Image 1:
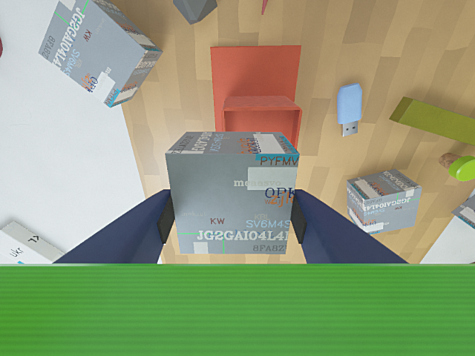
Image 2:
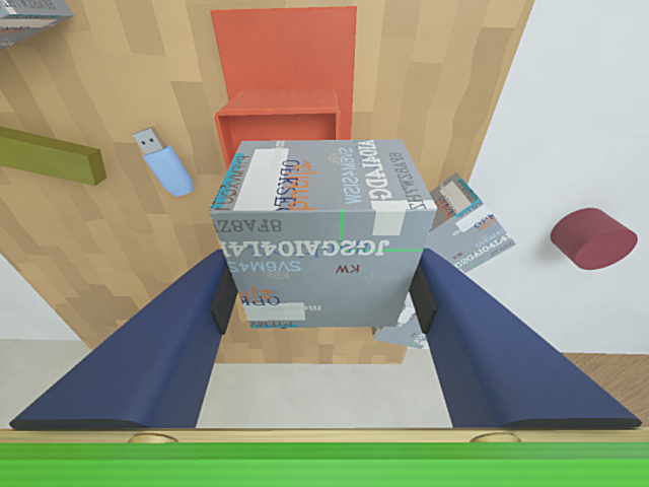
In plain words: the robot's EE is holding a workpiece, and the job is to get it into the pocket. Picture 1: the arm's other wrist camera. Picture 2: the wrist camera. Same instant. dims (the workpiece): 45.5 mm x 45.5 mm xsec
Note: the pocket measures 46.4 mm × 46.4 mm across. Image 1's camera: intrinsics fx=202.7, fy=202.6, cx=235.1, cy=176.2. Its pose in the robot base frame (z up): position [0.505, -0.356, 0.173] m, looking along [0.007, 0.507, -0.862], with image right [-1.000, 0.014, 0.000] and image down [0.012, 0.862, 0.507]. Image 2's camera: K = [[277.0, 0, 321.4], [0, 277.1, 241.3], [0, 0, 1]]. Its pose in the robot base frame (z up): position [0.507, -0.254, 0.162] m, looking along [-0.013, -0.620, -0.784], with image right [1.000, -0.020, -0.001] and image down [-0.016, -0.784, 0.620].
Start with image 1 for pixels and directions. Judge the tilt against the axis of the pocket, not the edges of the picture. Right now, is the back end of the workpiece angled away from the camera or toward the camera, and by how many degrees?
Toward the camera, 5.3 degrees
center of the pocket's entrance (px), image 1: (260, 146)
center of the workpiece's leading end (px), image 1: (233, 174)
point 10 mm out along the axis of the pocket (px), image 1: (261, 152)
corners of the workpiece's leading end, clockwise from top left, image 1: (186, 131), (280, 131), (273, 210), (194, 209)
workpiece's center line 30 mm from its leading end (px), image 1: (232, 205)
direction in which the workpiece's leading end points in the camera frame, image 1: [0.01, -0.43, 0.91]
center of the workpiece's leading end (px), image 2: (322, 204)
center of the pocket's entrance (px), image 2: (283, 170)
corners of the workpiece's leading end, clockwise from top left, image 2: (241, 140), (401, 138), (379, 250), (265, 252)
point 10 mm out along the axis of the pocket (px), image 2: (280, 180)
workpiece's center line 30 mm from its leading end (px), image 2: (323, 272)
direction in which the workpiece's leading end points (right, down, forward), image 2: [-0.01, -0.69, 0.72]
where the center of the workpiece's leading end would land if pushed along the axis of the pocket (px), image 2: (322, 164)
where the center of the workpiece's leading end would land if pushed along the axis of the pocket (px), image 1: (234, 149)

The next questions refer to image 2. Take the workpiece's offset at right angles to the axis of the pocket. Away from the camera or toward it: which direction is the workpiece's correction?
Away from the camera.

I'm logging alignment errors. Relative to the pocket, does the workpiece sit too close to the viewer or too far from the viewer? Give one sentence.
It sits too close to the viewer.

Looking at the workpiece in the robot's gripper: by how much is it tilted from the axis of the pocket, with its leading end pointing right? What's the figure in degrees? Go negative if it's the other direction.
-1.4

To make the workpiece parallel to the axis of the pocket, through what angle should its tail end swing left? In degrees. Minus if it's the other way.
1.4
